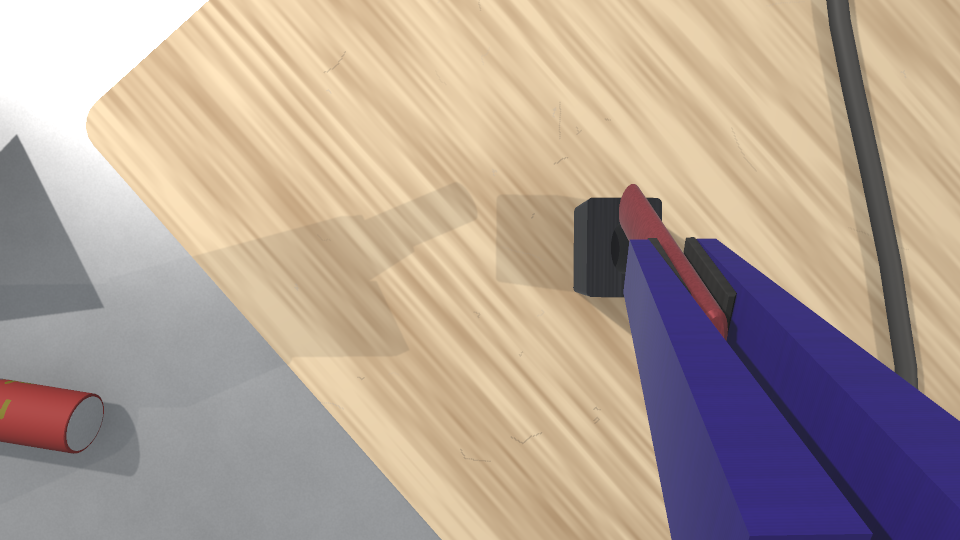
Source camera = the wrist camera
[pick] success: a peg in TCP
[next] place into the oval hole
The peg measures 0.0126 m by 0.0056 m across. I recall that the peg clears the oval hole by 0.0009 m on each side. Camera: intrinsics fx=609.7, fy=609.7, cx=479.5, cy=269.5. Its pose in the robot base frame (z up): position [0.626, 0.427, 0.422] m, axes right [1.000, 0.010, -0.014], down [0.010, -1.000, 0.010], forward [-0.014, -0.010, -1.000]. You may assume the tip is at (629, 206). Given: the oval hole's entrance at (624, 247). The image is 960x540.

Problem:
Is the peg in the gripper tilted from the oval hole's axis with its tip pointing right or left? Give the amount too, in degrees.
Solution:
1.4° left
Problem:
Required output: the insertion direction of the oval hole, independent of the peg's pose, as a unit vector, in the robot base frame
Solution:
[0.00, 0.00, -1.00]
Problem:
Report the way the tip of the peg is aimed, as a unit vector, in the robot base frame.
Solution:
[-0.03, 0.47, -0.88]
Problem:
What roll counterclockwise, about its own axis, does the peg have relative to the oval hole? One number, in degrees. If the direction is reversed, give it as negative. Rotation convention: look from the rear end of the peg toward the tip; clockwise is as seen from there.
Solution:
1.1
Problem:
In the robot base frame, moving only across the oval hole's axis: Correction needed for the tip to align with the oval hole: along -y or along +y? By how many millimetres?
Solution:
9.6 mm -y
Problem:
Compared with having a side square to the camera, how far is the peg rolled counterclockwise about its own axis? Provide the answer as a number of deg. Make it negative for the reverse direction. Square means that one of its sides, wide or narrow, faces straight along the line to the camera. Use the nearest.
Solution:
-33.1
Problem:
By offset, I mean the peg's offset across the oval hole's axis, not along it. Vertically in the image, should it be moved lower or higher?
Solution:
Lower
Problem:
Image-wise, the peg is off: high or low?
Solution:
High
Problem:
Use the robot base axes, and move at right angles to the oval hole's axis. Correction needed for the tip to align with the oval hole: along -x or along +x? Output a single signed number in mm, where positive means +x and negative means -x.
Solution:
2.7
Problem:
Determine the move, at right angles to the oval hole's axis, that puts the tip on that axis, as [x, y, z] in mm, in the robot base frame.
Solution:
[2.7, -9.6, 0.0]
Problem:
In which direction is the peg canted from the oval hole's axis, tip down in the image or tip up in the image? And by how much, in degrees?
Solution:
27.9° up
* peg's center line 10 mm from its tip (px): (639, 223)
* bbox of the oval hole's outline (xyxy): [610, 221, 637, 273]
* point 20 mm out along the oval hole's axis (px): (642, 245)
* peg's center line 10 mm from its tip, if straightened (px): (639, 202)
